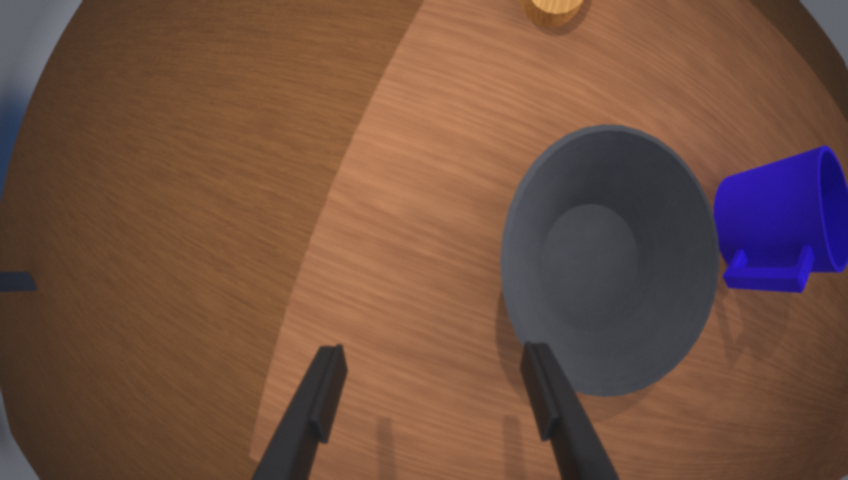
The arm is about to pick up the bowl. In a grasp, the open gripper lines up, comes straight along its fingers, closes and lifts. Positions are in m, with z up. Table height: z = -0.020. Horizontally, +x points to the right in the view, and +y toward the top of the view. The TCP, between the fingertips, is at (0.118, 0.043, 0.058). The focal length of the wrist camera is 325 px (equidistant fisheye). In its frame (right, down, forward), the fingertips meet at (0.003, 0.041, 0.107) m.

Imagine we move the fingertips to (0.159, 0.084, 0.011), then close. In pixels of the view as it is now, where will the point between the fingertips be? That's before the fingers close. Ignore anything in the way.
(517, 244)

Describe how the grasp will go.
It swings in the fingers, since they grip too far from its center of mass.
